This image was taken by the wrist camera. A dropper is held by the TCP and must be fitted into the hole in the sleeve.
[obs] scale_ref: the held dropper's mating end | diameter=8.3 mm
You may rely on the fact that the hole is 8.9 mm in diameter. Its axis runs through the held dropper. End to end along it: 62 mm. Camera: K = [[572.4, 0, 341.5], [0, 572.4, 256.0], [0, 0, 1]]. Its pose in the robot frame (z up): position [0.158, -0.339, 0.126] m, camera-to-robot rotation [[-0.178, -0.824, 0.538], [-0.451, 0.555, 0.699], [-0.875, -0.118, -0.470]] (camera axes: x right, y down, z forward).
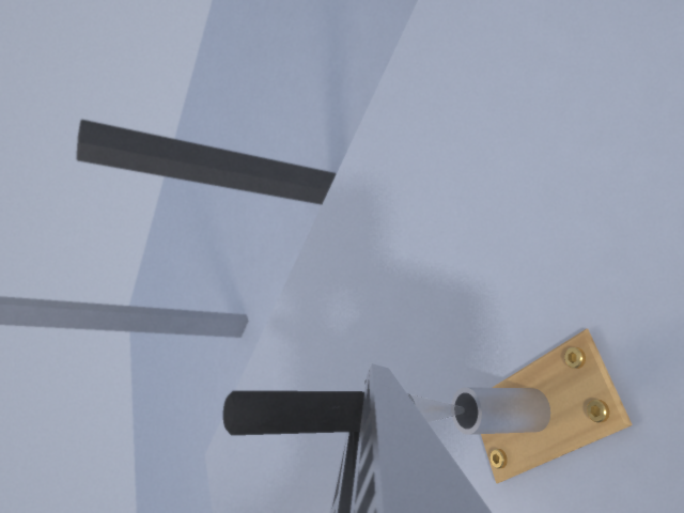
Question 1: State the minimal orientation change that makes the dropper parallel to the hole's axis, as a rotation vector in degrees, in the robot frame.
[0, 0, 0]
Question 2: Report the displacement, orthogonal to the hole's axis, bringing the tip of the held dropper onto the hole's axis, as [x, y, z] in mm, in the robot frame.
[-0.5, -1.1, 0.0]
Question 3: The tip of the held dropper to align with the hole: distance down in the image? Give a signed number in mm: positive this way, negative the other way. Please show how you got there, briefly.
Tip at (462, 410), hole at (465, 410)
Gap along the axis ≈ 0.1 mm
Pushed straight in, it lands at (462, 410)
Its miss has a component of 0.5 px up in the image
Scale that way ≈ 4.09 px/mm
Offset = 0.5 / 4.09 = 0.1 mm
Answer: 0.1
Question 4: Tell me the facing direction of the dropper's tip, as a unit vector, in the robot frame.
[0.00, 0.00, -1.00]
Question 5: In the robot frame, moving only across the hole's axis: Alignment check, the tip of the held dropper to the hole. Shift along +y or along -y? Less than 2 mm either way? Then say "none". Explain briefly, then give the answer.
Move down in the image ≈ 0.1 mm, along [-0.94, 0.35, 0.00]
Move farther from the camera ≈ -1.2 mm, along [0.35, 0.94, 0.00]
y: 0.1 × 0.35 + -1.2 × 0.94 = -1.1 mm
Answer: none
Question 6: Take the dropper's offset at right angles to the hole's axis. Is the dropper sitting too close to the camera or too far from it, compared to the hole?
Too far
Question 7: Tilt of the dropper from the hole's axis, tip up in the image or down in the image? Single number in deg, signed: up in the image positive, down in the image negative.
0
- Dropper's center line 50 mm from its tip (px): (280, 412)
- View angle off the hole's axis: 49°
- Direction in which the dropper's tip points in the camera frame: [0.87, 0.12, 0.47]
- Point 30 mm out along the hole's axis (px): (364, 411)
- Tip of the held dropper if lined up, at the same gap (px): (465, 410)
